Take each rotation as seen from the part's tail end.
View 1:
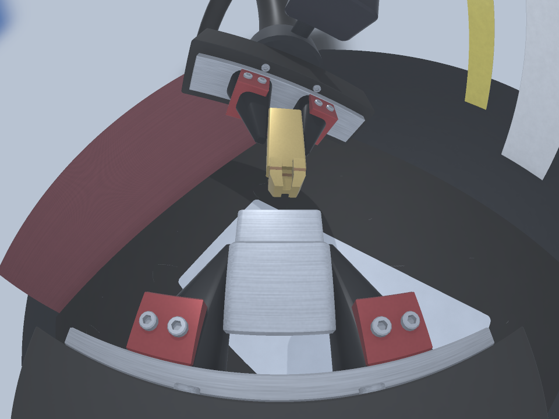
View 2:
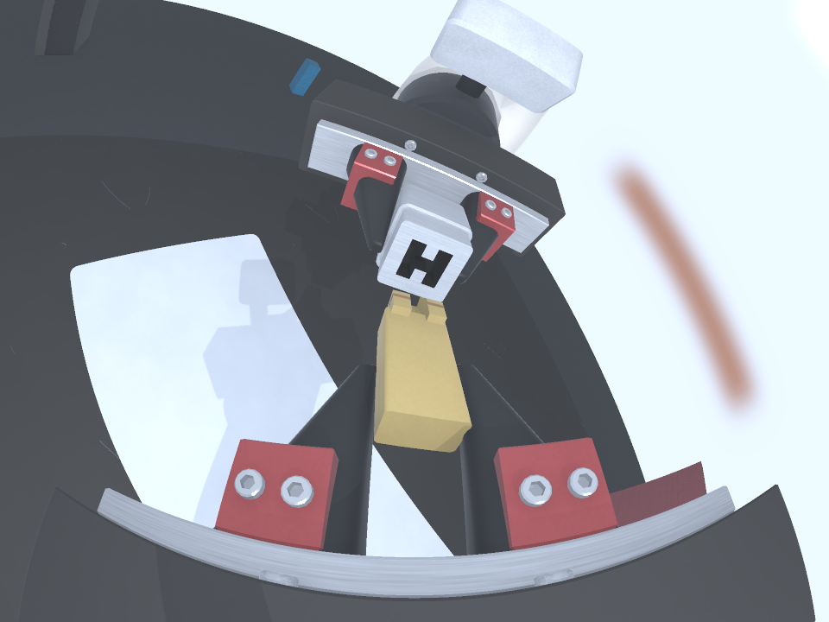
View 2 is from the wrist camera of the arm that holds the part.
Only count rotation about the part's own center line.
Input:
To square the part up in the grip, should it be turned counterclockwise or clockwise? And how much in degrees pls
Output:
counterclockwise, 18.3°
